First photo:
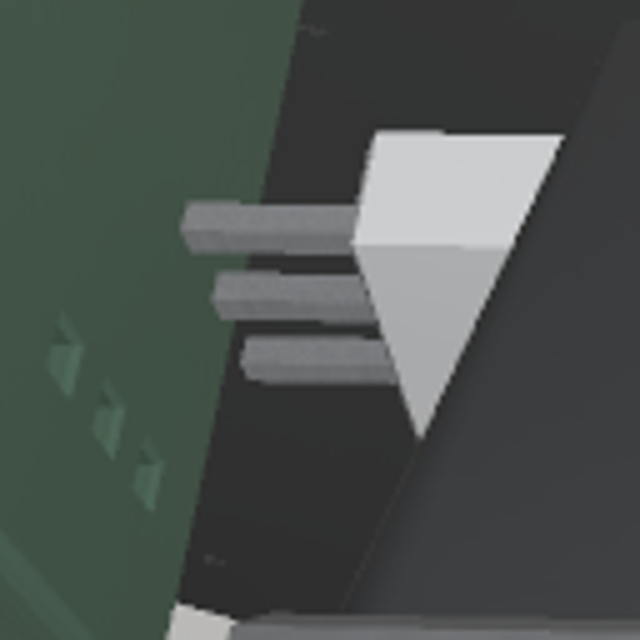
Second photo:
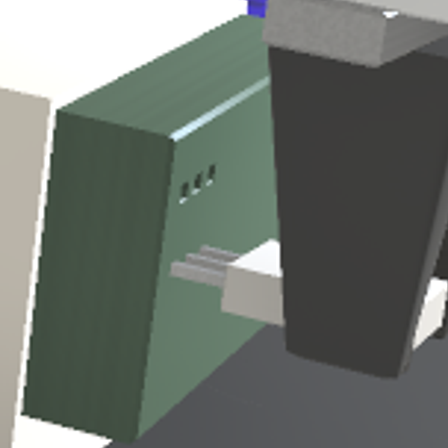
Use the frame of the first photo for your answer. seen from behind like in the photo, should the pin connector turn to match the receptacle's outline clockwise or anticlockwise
anticlockwise

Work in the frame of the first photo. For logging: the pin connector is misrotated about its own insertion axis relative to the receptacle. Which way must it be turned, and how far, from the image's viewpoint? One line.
counterclockwise 4 degrees

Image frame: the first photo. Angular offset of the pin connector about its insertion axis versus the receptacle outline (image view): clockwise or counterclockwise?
clockwise

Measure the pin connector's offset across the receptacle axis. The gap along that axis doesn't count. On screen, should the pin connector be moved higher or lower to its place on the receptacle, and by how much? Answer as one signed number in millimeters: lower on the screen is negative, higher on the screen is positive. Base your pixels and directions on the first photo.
-5.3 mm

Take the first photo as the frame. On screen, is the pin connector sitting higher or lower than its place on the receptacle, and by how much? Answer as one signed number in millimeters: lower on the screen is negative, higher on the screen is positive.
+5.3 mm

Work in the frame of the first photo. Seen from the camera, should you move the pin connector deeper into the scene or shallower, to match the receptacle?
Shallower
